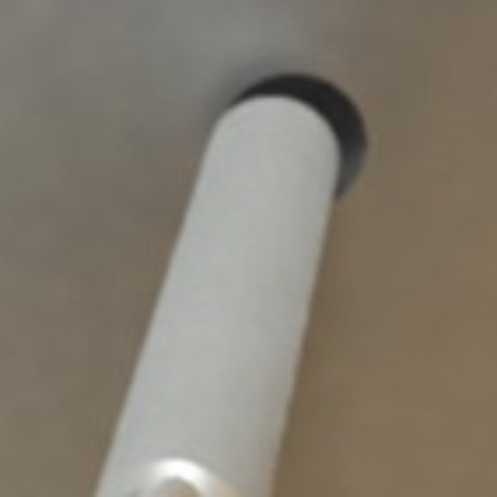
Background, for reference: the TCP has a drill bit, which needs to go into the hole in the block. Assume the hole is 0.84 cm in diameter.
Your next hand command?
Swing the drill bit's tail end 9° right and 5° closer to the camera, pivoting on its leading end. Move the drill bit 1.0 mm right. Then guide it straight in.

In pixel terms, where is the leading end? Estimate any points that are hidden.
(275, 151)

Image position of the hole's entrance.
(292, 143)

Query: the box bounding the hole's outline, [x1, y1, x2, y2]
[218, 73, 367, 213]

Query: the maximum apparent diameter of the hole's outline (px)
149 px

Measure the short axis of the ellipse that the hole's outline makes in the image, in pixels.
139 px

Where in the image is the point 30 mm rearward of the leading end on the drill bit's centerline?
(203, 422)

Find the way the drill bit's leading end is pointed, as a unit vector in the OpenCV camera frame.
[0.22, -0.40, 0.89]

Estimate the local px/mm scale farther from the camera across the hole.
16.7

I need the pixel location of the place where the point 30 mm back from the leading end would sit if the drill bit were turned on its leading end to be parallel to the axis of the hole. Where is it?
(295, 363)

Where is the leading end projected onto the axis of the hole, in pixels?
(294, 157)

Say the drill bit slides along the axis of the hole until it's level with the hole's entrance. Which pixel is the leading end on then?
(273, 137)
